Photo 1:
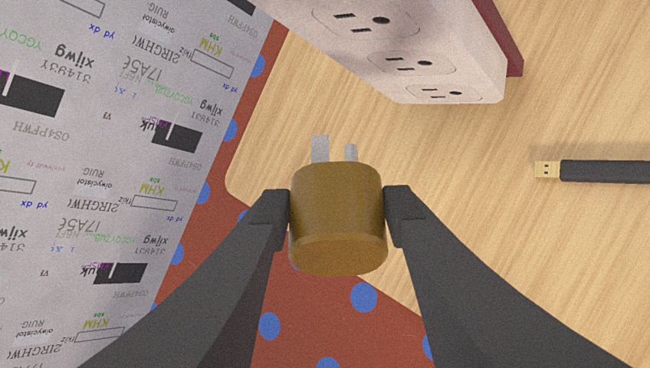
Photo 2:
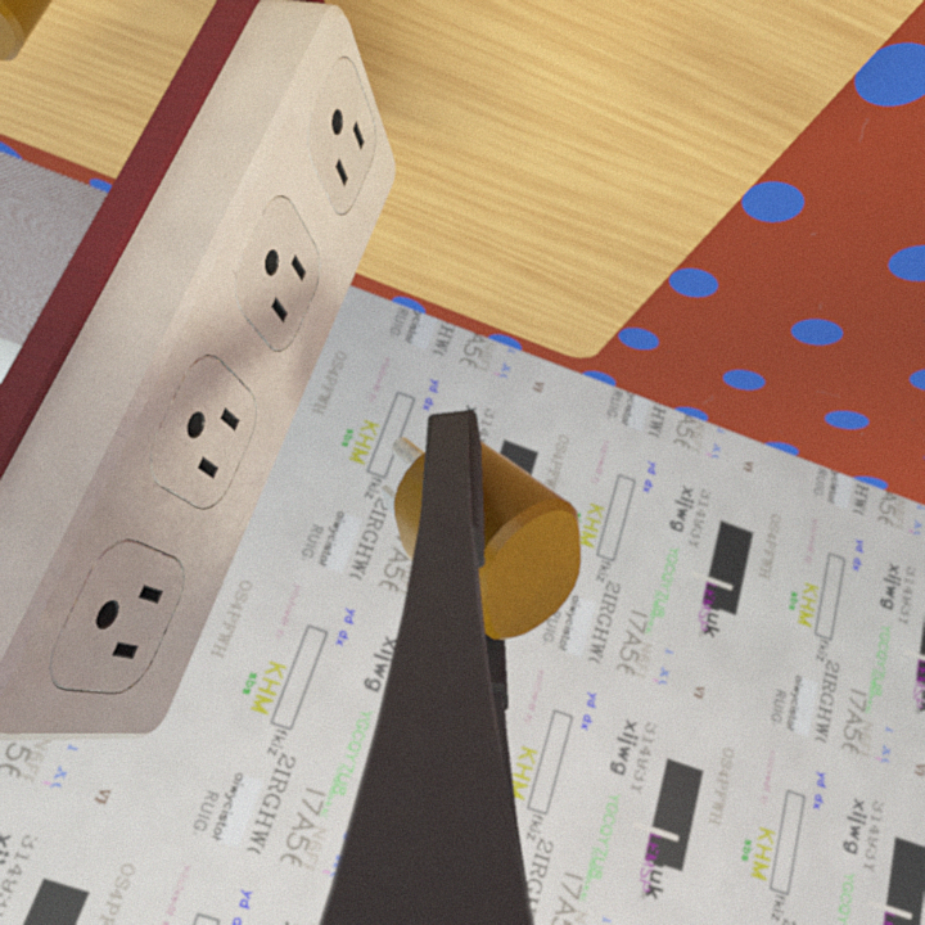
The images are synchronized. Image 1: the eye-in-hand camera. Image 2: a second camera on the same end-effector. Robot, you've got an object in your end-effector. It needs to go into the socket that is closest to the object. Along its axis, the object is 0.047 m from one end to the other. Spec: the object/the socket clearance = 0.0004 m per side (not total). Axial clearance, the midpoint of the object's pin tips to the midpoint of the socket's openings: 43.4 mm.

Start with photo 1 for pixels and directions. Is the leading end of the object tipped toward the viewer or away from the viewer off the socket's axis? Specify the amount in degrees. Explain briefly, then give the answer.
If it were straight, the object would be seen about 81° from end-on
It's seen about 48° from end-on
Its tail end leans 81 - 48 = 33° toward the viewer, so its leading end points away from the viewer
Final answer: Away, 33 degrees

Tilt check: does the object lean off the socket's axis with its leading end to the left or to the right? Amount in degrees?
Left, 8 degrees

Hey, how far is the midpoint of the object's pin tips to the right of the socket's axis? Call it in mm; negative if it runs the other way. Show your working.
Leading end at (334, 147), socket at (365, 22)
Gap along the axis ≈ 43.4 mm
Pushed straight in, it lands at (350, 33)
Its miss has a component of 13.9 px to the left
Scale that way ≈ 2.77 px/mm
Offset = 13.9 / 2.77 = 5.0 mm
Final answer: -5.0

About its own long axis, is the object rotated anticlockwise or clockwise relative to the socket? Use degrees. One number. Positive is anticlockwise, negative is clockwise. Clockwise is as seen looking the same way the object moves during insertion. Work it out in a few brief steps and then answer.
Across its leading end, its midline runs from (312, 148) to (357, 146)
Matched to the socket, that would run from (315, 154) to (354, 139)
So it's rolled about 27° clockwise
Final answer: -27

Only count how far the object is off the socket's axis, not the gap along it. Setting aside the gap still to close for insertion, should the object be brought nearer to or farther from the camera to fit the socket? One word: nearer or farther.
nearer
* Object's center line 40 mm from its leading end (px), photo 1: (337, 240)
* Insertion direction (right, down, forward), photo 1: [0.14, -0.99, 0.08]
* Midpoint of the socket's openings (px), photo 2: (208, 435)
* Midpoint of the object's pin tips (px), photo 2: (404, 465)
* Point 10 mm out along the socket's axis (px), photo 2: (246, 445)
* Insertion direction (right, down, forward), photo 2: [-0.94, -0.24, 0.25]
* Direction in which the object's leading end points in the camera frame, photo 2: [-0.58, -0.44, 0.68]
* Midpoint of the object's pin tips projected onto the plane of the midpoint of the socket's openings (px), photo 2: (242, 422)
